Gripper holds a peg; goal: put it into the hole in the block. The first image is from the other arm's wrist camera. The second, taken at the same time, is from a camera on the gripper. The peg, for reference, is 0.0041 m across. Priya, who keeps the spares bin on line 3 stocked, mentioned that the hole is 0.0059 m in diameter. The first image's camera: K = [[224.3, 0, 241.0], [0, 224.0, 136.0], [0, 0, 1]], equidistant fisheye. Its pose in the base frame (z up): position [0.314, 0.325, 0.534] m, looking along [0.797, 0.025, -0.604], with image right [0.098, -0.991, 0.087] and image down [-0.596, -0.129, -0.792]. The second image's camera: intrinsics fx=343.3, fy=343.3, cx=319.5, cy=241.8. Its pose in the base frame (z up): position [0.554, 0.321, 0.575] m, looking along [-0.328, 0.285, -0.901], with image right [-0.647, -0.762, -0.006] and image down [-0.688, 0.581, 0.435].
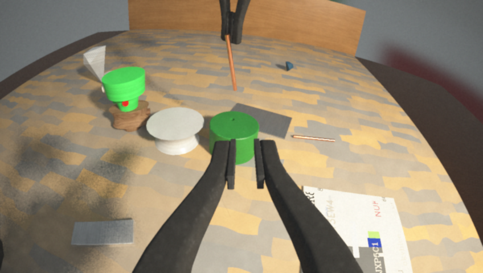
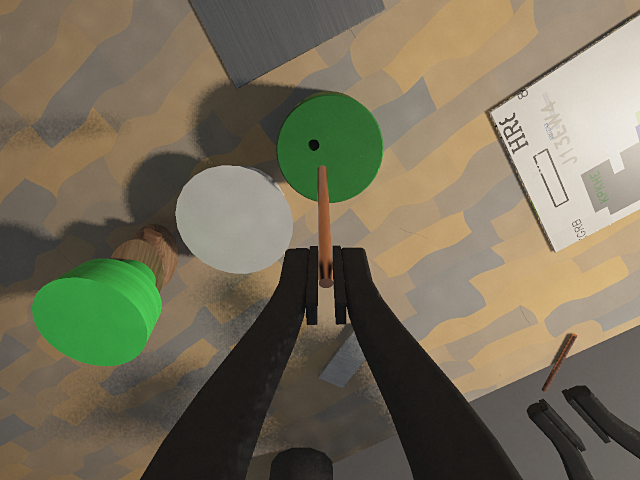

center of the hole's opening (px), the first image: x=231, y=119
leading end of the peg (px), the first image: x=235, y=89
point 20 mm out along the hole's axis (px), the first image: x=233, y=104
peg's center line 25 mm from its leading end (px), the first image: x=232, y=69
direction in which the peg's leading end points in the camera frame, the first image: [0.10, 0.65, 0.75]
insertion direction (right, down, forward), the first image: [-0.09, 0.79, 0.60]
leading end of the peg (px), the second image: x=322, y=169
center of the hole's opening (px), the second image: x=313, y=145
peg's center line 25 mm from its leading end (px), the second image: x=323, y=204
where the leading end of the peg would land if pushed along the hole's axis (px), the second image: x=322, y=150
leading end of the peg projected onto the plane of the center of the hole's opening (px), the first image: x=232, y=121
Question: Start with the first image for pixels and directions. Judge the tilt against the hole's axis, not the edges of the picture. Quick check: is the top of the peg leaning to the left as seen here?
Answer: Yes.
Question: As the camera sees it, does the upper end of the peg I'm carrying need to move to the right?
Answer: Yes
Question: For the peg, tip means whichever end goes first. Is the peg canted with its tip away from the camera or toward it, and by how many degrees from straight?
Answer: Tip away from the camera, 11.9°
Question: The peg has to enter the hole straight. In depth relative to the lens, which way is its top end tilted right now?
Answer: Toward the lens
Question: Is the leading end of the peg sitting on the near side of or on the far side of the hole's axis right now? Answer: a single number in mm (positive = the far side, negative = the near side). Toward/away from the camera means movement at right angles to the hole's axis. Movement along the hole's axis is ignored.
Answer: -5.3
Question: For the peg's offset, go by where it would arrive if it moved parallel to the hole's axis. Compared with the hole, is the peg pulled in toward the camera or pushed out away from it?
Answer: Pulled in
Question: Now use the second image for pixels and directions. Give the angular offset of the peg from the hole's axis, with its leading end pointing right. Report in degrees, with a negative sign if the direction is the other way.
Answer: -1.1
